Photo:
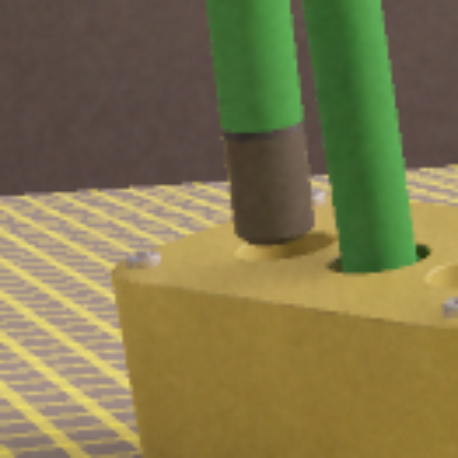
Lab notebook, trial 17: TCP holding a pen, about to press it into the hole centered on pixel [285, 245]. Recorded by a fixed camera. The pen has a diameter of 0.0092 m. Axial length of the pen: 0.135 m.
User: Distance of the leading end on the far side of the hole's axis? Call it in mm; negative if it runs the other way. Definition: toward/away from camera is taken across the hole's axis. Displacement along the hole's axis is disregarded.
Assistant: -29

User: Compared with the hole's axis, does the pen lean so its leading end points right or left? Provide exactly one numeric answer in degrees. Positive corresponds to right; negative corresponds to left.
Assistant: -2
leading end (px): (275, 236)
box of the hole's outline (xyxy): [237, 231, 334, 260]
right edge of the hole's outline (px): (334, 237)
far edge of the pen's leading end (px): (274, 228)
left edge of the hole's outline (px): (237, 253)
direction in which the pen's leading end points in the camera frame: [0.09, 0.96, 0.25]
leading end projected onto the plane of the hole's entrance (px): (287, 310)
